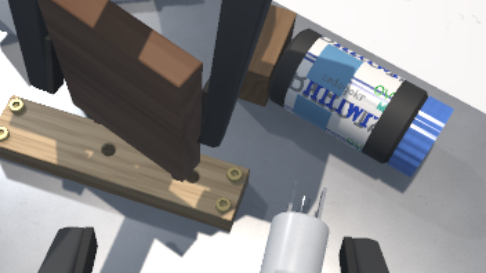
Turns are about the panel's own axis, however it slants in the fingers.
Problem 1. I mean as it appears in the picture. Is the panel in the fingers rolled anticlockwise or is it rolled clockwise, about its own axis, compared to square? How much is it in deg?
Clockwise, 18°

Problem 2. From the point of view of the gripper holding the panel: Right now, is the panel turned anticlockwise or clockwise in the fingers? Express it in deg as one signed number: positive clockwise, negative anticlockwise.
18
